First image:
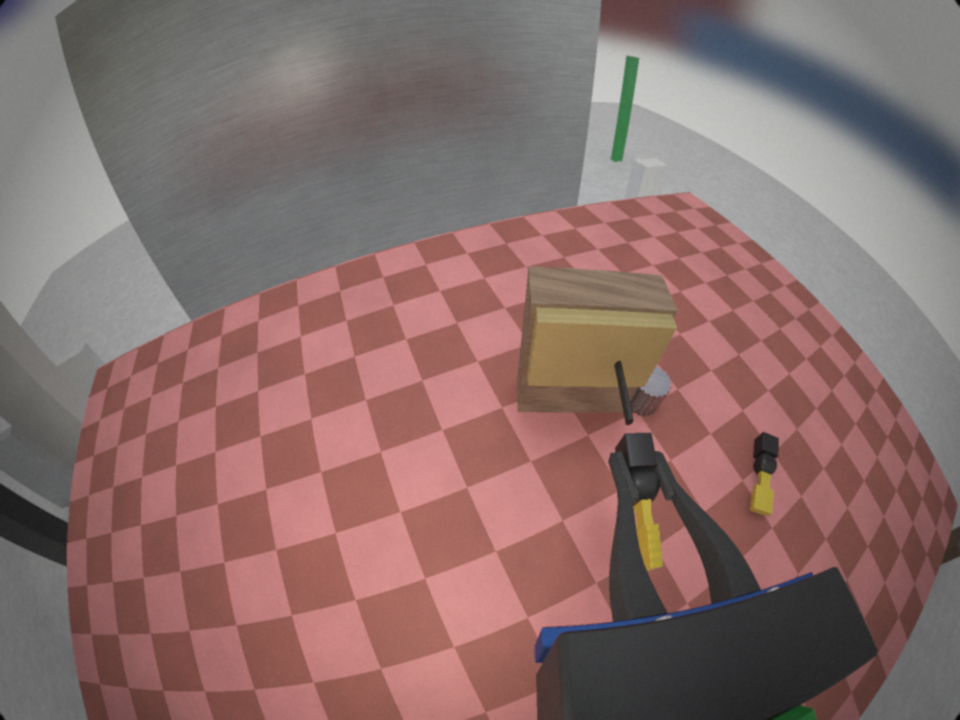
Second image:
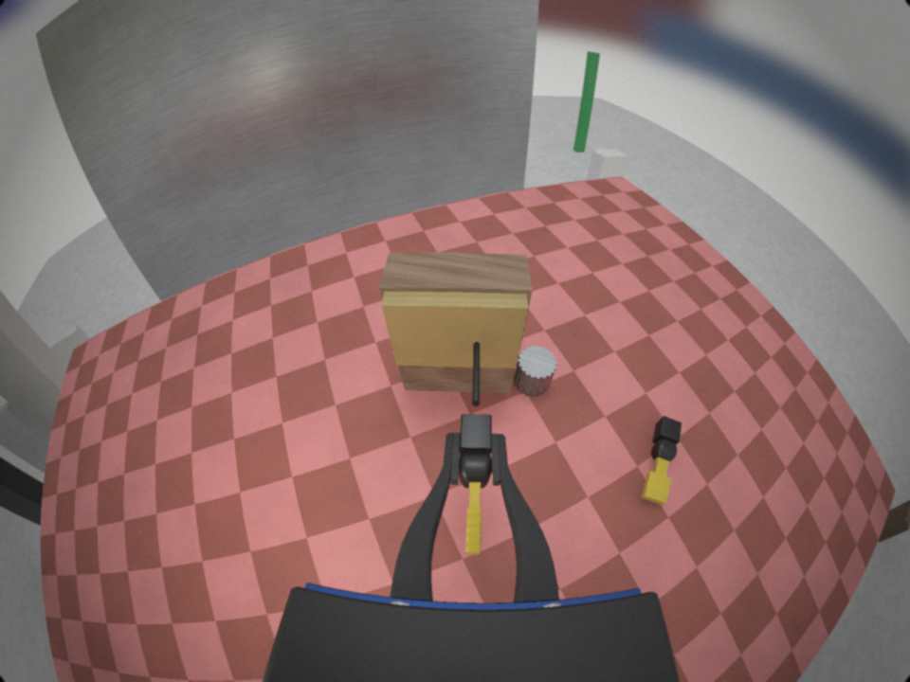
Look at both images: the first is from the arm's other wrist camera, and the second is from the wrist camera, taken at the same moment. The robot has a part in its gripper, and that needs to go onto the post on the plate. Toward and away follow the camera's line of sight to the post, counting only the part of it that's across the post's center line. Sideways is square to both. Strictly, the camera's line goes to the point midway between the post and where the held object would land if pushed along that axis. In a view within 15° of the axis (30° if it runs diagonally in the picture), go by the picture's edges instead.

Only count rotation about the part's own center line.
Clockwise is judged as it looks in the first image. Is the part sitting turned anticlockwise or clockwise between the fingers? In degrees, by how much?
0°
